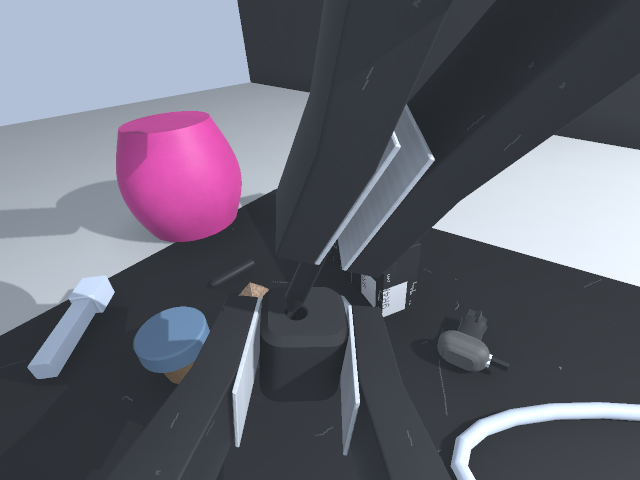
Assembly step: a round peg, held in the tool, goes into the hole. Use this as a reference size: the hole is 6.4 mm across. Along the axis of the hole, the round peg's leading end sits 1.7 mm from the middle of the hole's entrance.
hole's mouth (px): [296, 311]
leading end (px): [290, 308]
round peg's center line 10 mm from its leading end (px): [302, 283]
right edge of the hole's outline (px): [306, 312]
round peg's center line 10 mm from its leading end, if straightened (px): [292, 282]
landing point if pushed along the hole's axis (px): [290, 312]
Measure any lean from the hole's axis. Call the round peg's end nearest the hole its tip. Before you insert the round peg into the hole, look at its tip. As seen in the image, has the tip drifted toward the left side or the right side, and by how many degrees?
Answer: The left side, 16 degrees
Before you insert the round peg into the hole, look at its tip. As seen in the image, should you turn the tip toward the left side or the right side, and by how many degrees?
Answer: The right side, 16 degrees
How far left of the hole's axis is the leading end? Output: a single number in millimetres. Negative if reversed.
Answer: 2
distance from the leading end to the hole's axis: 2 mm
